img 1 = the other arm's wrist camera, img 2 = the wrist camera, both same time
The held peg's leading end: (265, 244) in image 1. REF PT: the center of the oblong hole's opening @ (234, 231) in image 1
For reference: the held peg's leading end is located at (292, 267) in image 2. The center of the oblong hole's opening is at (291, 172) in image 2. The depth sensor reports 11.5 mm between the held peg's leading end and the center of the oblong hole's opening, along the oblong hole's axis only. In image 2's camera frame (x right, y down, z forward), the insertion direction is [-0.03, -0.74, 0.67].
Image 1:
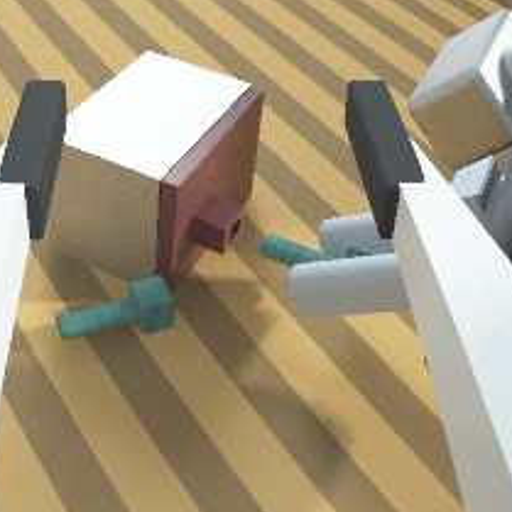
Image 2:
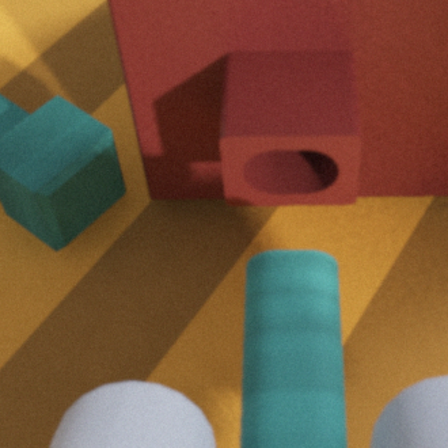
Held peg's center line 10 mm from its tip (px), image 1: (292, 254)
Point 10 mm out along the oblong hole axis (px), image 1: (261, 241)
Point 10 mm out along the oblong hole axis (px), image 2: (291, 252)
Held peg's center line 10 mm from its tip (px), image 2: (292, 363)
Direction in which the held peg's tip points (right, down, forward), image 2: [-0.03, -0.74, 0.67]
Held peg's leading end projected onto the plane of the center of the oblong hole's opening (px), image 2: (291, 175)
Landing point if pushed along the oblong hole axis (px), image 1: (234, 232)

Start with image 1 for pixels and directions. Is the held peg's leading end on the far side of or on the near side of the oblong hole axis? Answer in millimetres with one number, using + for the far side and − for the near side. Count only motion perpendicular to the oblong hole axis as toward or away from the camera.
0
